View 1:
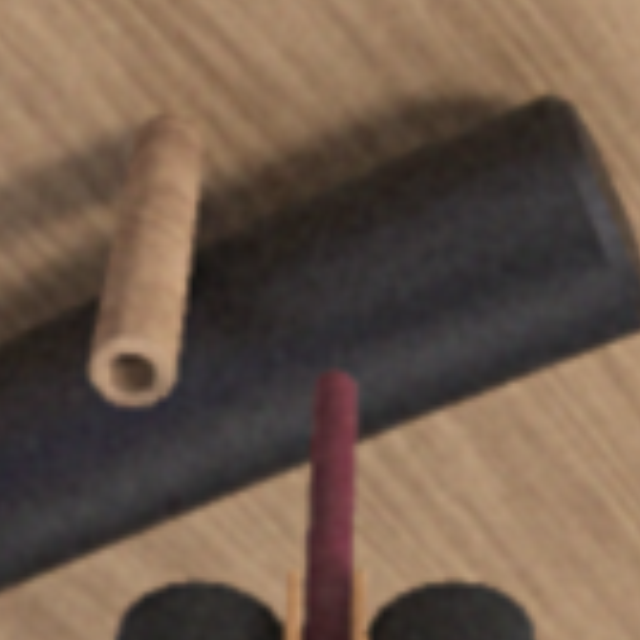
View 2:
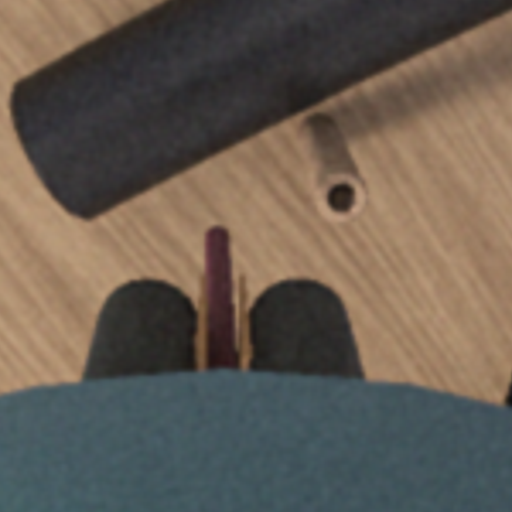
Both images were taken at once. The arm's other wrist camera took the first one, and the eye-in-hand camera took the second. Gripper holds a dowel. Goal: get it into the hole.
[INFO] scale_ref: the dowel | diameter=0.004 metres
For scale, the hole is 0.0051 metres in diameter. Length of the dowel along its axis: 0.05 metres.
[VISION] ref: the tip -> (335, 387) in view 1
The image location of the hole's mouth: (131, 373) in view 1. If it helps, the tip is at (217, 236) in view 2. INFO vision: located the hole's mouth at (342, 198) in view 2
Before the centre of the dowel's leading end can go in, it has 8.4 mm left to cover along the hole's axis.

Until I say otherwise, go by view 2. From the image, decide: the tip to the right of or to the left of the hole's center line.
left
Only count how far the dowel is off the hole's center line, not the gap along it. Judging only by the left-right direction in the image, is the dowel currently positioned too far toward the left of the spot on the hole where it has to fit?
Yes
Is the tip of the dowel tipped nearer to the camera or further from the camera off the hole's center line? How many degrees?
5 degrees nearer
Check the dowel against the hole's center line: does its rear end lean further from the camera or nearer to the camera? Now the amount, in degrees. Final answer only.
5 degrees further
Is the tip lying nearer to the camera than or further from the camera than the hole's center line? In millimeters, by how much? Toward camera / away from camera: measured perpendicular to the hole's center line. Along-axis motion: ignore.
0 mm
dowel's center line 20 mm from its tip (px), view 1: (331, 506)
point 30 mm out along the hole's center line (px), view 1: (101, 571)
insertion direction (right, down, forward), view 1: [0.00, -0.74, 0.67]
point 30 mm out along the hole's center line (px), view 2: (362, 254)
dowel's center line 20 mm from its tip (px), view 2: (219, 288)
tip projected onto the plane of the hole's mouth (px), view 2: (217, 222)
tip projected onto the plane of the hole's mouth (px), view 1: (334, 338)
